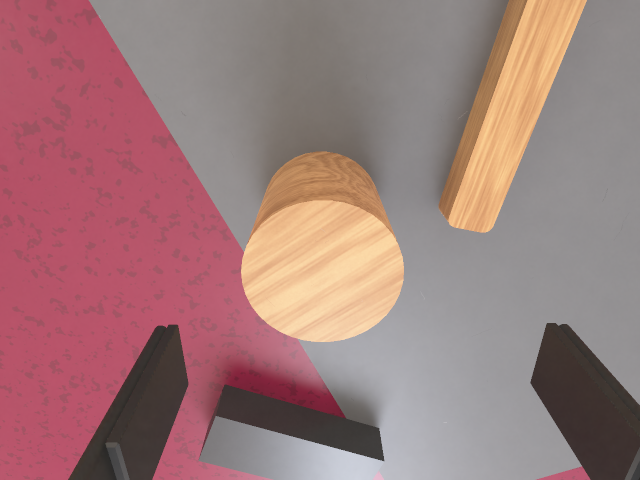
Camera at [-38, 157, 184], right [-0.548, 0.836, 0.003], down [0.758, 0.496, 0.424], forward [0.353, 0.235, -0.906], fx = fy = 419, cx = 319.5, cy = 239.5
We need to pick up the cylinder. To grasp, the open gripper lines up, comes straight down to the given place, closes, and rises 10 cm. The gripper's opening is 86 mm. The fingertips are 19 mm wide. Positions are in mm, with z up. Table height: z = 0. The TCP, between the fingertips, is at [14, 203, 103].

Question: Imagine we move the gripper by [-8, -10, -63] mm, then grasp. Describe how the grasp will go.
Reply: It's held firmly, and lifts cleanly.

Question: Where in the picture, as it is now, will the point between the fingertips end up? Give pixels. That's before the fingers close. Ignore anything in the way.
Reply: [336, 213]

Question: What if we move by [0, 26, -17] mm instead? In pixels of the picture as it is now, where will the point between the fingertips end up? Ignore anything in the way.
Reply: [428, 354]

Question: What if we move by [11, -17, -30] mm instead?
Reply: [287, 289]
